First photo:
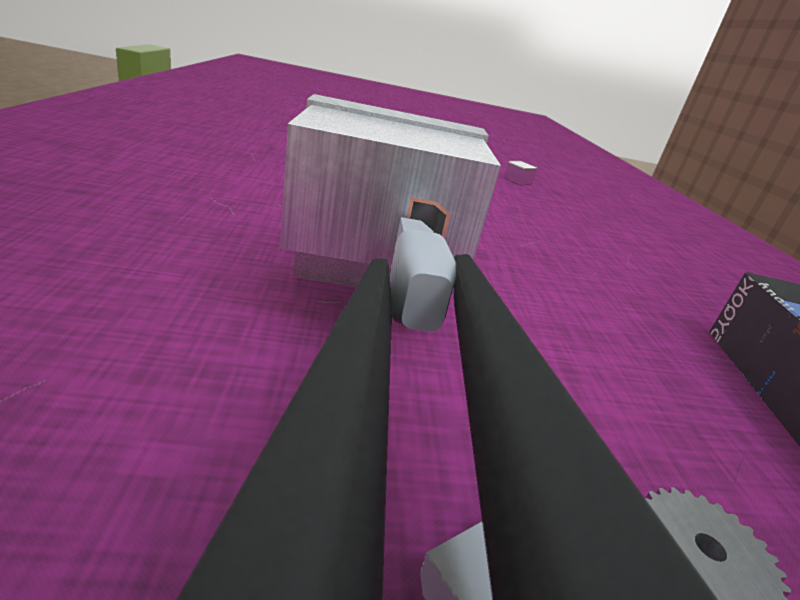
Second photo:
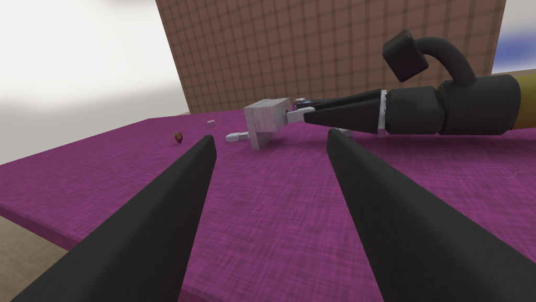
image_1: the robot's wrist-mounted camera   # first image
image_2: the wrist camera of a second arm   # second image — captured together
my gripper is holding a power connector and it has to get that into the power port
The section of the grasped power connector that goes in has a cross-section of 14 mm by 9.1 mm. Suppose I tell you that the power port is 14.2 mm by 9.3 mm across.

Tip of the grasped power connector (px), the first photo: [412, 245]
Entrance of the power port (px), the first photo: [425, 229]
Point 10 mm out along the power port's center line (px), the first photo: [426, 244]
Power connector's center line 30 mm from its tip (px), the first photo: [422, 288]
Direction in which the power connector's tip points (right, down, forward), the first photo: [-0.06, -0.41, 0.91]
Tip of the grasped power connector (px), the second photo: [288, 117]
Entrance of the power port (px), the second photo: [287, 114]
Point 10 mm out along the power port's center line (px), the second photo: [293, 113]
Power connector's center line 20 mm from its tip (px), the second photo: [301, 115]
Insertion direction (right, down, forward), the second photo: [-0.86, -0.03, 0.51]
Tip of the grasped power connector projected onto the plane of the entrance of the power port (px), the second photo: [287, 117]
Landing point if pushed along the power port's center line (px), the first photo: [412, 242]
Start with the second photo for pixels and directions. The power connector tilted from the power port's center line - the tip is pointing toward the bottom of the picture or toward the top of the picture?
Down
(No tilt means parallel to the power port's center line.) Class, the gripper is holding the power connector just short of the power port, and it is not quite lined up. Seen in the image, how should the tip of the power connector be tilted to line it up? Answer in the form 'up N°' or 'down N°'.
up 7°
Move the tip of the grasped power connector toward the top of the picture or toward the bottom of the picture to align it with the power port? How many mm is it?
Up, 4.8 mm
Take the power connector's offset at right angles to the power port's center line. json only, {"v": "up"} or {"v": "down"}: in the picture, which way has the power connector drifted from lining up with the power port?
{"v": "down"}
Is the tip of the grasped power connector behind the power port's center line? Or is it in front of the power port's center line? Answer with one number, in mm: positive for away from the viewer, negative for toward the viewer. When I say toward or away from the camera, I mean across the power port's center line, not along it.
-1.6
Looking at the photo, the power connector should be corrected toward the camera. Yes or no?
No
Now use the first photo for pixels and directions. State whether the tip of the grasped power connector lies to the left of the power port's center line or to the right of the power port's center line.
Left
